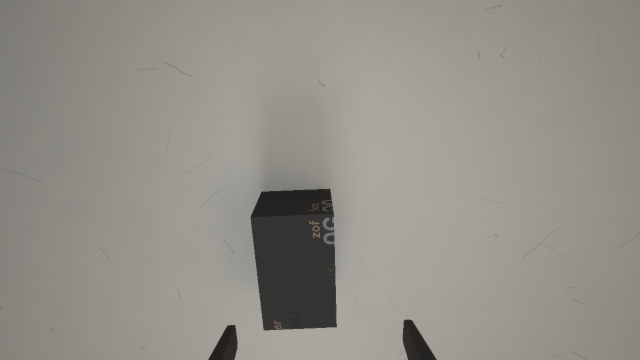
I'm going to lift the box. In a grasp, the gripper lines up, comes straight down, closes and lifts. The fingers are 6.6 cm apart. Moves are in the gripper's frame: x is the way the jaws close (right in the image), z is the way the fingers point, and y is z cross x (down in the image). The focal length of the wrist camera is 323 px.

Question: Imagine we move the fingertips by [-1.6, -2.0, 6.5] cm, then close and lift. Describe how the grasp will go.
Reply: It's held firmly, and lifts cleanly.

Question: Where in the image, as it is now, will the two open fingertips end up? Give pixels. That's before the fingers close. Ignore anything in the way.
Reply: [230, 218] and [346, 215]
